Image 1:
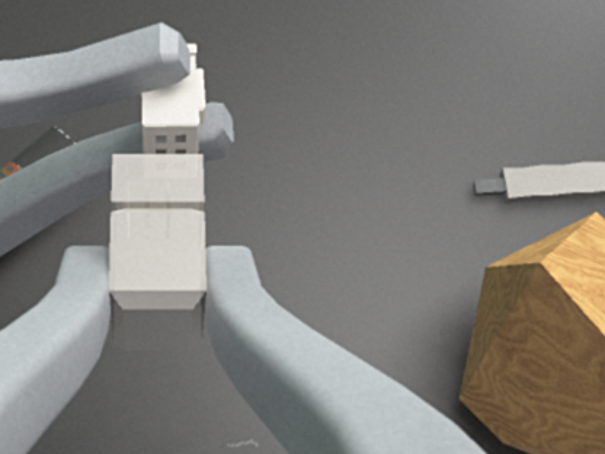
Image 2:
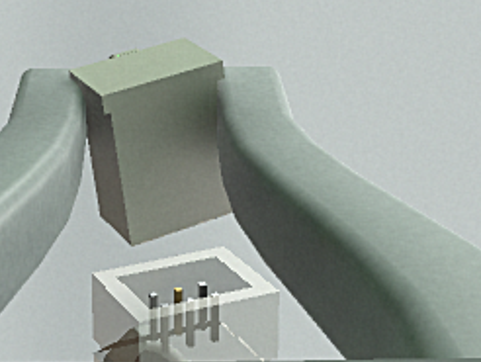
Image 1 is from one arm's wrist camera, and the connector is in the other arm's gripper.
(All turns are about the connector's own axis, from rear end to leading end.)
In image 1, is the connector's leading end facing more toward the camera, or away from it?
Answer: Toward
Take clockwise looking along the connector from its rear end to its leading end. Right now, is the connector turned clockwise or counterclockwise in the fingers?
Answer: Counterclockwise
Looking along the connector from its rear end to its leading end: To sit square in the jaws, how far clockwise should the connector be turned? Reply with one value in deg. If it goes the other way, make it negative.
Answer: 24
